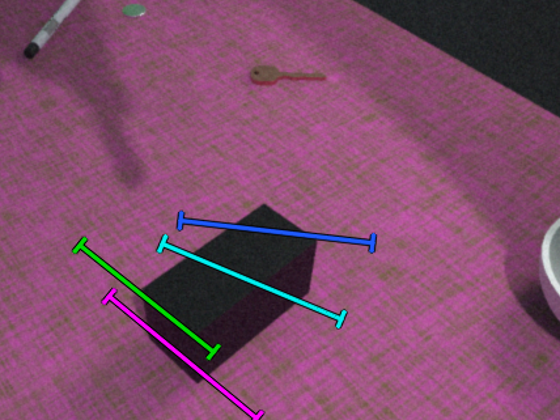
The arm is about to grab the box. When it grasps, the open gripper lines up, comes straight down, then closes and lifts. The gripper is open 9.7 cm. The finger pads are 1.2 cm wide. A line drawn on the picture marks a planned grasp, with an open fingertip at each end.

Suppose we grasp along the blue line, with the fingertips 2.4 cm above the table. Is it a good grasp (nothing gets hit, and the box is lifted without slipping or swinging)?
No
